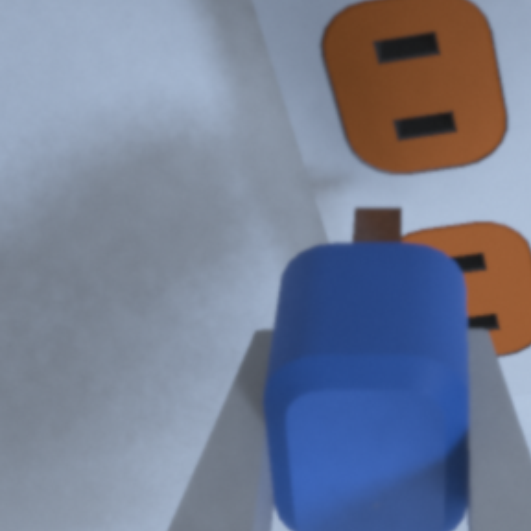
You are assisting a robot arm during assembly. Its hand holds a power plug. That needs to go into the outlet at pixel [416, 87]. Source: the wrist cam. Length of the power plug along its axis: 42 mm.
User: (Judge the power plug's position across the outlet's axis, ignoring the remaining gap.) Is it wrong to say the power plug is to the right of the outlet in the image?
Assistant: Yes
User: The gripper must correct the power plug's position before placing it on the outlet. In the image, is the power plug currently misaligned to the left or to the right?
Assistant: To the left
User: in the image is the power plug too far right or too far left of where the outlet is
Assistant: too far left
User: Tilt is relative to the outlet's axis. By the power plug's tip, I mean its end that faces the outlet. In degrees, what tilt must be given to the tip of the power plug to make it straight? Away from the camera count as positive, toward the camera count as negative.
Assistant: -4.3°
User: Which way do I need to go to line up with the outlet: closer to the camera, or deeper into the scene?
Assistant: Closer to the camera.
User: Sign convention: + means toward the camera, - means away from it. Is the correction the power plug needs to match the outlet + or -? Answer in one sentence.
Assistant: The correction is +.
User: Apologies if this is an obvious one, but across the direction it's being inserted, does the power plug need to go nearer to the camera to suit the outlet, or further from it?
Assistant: nearer
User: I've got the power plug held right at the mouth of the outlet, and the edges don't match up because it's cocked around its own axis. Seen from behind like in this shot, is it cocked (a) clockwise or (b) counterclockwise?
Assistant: a
